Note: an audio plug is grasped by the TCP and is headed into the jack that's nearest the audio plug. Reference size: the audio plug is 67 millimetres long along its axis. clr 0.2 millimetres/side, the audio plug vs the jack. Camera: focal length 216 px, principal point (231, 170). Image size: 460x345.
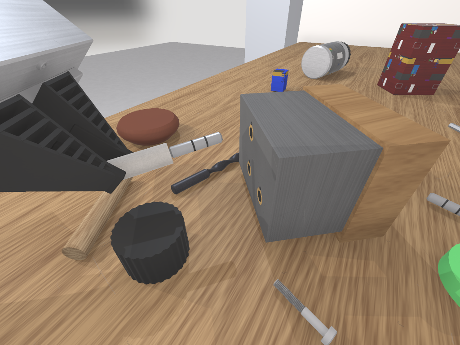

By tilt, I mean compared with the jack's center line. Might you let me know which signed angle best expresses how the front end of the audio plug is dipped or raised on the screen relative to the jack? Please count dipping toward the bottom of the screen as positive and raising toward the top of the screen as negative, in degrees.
-12°
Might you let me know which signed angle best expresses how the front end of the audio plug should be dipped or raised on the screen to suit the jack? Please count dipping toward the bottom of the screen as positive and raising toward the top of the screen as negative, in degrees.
+12°
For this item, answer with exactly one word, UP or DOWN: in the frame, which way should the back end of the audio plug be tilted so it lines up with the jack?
UP
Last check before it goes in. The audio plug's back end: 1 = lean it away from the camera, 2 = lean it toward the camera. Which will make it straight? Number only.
1
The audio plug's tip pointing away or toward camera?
away
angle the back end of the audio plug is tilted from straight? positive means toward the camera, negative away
+9°
